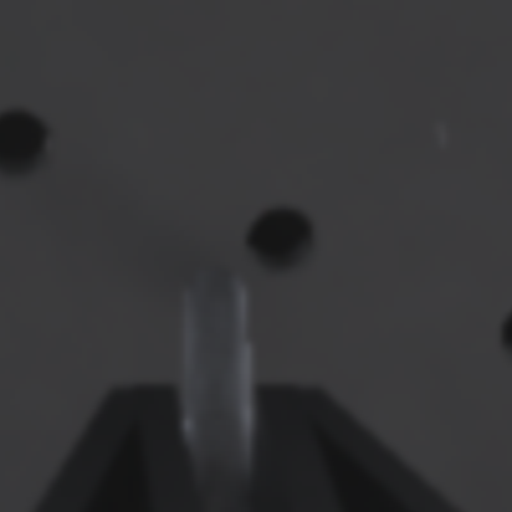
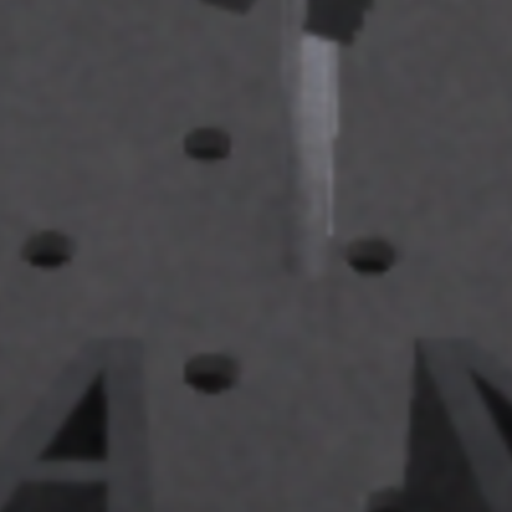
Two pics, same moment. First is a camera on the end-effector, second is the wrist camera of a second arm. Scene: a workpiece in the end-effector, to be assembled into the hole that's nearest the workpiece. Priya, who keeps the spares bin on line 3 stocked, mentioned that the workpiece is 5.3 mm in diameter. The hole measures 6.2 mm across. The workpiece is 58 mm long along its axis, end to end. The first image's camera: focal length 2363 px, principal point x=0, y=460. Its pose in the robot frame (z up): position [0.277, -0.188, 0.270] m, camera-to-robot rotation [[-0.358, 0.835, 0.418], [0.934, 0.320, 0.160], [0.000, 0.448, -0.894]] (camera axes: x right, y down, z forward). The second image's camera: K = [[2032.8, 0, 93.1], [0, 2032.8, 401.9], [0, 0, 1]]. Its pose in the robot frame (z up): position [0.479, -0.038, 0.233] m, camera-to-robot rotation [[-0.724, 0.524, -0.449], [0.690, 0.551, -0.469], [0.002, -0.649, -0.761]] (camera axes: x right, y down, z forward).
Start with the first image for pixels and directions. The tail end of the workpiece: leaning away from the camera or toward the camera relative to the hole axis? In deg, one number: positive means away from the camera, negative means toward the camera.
-1
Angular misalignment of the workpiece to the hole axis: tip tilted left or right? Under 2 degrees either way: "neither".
right
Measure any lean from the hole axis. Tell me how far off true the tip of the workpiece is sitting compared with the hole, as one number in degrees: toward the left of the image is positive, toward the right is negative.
-4°
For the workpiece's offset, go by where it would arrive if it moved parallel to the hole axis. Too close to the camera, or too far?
Too far.
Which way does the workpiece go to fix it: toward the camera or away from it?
Toward the camera, 3.4 mm.
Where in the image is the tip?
x=216, y=294
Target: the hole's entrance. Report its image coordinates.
x=280, y=241
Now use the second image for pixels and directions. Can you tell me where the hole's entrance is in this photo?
x=370, y=252
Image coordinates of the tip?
x=307, y=263
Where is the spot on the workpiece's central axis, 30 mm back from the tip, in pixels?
x=310, y=53
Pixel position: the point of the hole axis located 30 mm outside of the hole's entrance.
x=400, y=48
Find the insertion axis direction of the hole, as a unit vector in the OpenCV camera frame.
[0.00, 0.65, 0.76]
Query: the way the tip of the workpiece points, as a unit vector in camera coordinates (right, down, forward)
[0.07, 0.67, 0.74]
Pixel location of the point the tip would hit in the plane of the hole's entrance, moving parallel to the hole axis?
x=306, y=266
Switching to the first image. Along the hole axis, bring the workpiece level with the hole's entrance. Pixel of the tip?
x=216, y=293
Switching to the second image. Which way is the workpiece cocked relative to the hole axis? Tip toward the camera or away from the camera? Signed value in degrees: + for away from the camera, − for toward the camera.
-1
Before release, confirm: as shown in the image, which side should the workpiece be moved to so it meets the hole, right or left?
Right
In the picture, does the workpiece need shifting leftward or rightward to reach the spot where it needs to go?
It needs shifting rightward.
